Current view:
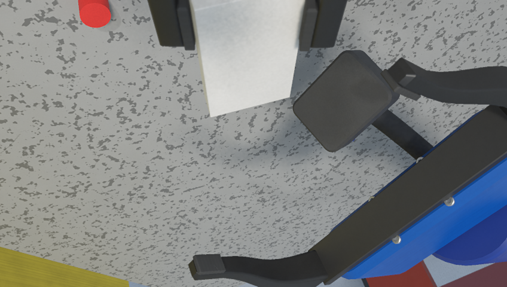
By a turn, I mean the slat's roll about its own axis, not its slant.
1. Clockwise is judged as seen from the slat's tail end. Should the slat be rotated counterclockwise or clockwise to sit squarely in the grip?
Clockwise

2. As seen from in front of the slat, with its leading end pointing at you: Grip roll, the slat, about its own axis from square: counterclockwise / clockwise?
Clockwise

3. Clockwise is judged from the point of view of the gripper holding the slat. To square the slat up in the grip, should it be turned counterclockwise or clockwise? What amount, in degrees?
Clockwise, 17°
